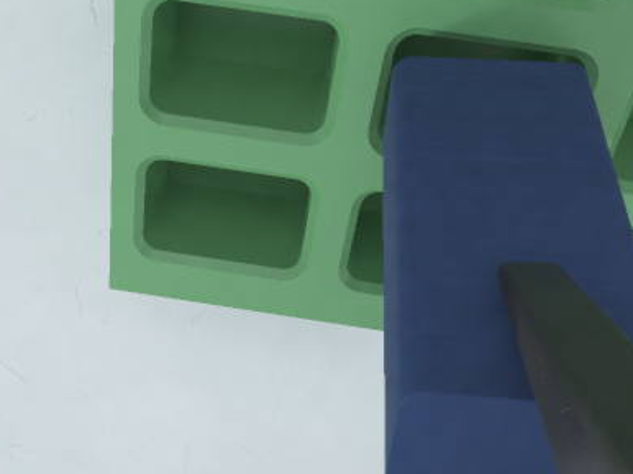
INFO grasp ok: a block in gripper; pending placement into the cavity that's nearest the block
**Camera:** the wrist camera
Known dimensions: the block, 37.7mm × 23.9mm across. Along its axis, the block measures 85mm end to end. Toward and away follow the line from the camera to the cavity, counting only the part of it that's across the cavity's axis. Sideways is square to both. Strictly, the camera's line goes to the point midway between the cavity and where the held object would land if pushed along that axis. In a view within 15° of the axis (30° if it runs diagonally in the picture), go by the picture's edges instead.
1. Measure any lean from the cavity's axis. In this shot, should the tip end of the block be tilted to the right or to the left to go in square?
It should be tilted to the left.
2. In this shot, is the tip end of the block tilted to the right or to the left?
It's tilted to the right.
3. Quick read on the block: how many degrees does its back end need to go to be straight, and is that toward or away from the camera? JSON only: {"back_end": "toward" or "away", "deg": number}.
{"back_end": "toward", "deg": 9}
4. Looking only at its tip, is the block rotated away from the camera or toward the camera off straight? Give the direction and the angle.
Toward the camera, 9°
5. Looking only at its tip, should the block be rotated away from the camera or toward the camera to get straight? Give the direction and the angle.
Away from the camera, 9°
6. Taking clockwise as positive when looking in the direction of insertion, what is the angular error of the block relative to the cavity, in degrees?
-5°
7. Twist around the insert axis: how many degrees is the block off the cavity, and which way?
5°, counterclockwise
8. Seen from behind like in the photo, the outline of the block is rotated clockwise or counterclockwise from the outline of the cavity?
counterclockwise
